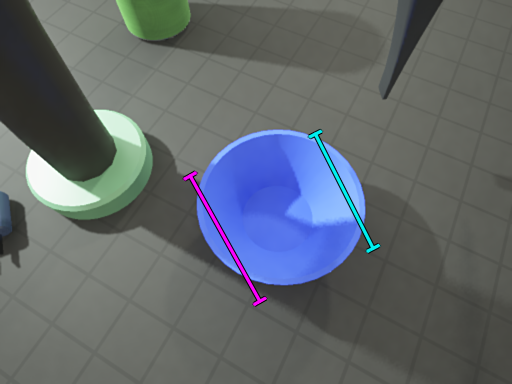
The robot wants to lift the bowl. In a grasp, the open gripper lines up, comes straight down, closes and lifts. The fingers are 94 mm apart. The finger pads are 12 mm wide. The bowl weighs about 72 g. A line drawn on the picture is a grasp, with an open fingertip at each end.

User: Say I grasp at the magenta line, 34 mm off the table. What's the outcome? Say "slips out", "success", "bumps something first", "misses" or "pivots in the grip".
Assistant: slips out
